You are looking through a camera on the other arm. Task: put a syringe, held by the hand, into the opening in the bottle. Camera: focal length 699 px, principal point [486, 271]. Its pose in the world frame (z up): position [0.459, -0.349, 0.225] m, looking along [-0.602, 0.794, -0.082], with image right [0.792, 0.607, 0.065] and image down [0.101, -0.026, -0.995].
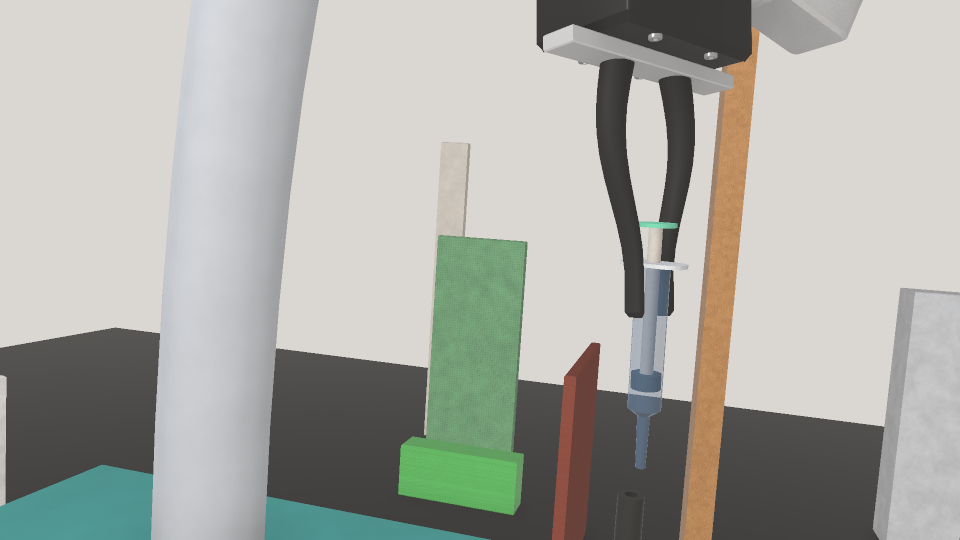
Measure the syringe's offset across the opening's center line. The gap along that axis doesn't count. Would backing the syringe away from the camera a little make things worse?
Yes
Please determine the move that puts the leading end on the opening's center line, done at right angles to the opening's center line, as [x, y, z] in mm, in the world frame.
[-0.3, -5.6, 0.0]
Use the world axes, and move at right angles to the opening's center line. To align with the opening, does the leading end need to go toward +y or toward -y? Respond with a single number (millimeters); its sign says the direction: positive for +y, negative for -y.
-6
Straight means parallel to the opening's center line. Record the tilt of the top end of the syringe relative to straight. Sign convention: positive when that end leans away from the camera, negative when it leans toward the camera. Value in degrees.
-3°
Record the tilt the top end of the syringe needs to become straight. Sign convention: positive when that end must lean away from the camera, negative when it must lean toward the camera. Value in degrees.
3°
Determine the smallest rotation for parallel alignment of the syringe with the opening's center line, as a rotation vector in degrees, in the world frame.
[-3, 0, 0]
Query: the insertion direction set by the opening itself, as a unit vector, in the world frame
[0.00, 0.00, -1.00]
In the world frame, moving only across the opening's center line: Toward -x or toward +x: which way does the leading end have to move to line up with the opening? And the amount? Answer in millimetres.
0 mm
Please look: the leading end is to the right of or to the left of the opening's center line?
Right
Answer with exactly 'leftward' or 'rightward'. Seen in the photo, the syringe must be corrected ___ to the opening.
leftward
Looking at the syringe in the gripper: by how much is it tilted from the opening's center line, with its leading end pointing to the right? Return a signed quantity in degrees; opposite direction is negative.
+1
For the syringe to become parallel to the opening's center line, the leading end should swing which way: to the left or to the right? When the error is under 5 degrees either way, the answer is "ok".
ok
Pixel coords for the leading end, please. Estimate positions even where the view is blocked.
[640, 467]
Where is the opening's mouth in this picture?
[631, 494]
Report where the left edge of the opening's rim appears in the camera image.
[624, 493]
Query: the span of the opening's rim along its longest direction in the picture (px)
14
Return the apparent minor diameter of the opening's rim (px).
5
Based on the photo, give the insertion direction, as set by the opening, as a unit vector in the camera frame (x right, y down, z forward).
[-0.07, 0.99, 0.08]
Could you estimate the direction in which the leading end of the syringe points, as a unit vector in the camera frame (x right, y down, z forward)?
[-0.03, 0.99, 0.13]
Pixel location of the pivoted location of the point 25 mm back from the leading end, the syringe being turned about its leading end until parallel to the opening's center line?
[645, 405]
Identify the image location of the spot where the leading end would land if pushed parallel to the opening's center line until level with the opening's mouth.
[638, 490]
